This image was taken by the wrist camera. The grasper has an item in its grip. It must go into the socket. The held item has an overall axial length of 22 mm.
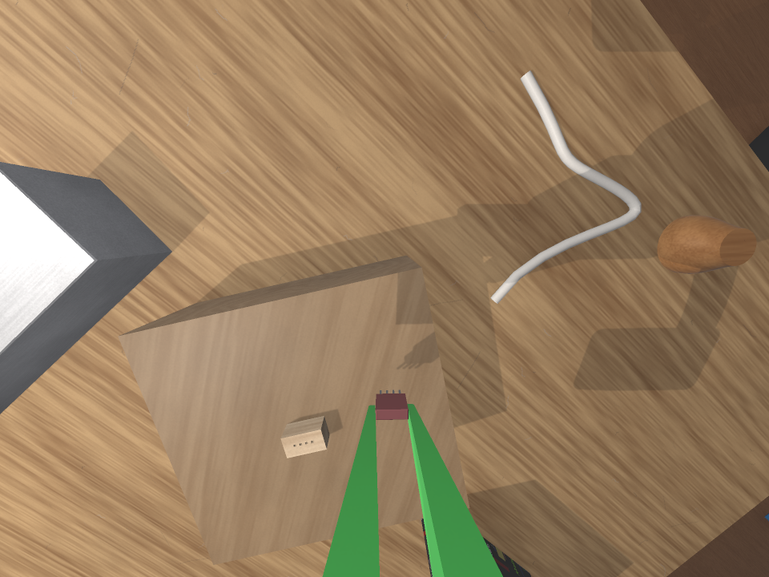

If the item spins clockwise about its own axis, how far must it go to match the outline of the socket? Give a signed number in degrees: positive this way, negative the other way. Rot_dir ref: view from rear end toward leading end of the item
-12
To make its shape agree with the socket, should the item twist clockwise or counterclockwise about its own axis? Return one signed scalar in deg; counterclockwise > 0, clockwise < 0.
12
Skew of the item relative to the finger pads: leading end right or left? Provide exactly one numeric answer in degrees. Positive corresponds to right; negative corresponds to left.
2
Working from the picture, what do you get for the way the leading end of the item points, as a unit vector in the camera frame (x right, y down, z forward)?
[-0.01, -0.04, 1.00]
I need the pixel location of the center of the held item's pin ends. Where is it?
(390, 391)
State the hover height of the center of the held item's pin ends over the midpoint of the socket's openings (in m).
0.0018 m
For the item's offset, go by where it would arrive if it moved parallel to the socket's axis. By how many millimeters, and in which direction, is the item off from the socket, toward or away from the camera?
29.9 mm toward the camera
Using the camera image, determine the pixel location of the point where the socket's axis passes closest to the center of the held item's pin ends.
(302, 447)
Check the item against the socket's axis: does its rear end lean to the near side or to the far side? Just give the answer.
Near side
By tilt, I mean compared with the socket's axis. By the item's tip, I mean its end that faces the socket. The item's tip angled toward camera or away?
away
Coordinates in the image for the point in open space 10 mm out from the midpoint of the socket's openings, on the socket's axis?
(298, 461)
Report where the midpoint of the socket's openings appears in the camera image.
(303, 444)
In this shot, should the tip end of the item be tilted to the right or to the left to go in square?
It should be tilted to the left.
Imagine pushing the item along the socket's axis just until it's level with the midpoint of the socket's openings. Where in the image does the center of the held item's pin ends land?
(389, 388)
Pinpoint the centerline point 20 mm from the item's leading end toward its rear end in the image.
(391, 412)
